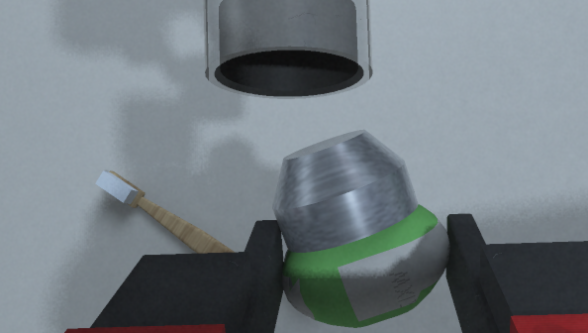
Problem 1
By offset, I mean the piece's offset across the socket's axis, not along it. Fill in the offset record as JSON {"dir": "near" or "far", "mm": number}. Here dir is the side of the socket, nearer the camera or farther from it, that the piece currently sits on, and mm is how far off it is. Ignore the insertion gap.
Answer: {"dir": "near", "mm": 6}
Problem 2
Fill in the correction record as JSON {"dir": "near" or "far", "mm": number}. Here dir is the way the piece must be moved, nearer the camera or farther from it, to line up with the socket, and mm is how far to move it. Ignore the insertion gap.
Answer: {"dir": "far", "mm": 6}
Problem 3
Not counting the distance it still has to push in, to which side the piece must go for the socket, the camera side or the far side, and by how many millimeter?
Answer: To the far side, 6 mm.
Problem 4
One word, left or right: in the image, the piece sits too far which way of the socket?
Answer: right
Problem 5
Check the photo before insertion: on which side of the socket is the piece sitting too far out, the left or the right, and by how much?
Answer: The right, 6 mm
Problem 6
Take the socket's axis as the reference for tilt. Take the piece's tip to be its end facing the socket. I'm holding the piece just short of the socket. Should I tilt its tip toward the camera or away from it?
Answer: Away from the camera.
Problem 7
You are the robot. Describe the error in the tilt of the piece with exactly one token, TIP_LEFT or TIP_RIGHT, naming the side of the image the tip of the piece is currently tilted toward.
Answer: TIP_LEFT
